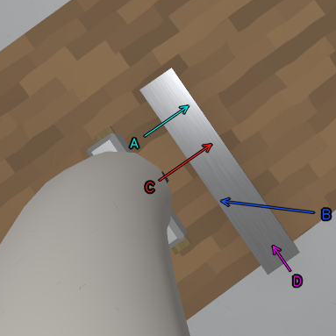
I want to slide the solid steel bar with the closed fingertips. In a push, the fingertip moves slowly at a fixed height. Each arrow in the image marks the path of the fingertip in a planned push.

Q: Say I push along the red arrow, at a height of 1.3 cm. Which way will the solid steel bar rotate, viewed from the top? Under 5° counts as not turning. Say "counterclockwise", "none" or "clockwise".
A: clockwise
